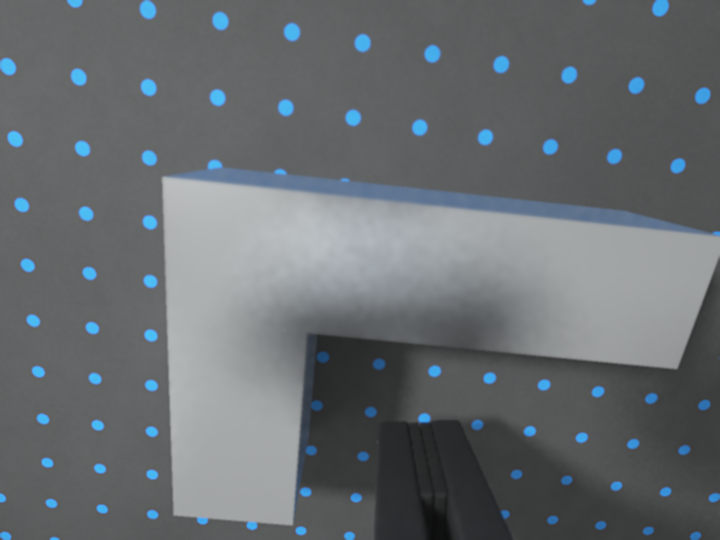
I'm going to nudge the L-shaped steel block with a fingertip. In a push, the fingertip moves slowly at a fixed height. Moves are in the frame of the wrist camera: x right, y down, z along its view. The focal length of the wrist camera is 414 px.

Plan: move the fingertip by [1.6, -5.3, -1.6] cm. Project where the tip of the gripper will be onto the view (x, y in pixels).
[525, 194]

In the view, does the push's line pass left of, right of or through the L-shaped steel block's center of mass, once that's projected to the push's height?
Right of it

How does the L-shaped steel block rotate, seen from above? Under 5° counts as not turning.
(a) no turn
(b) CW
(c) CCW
c
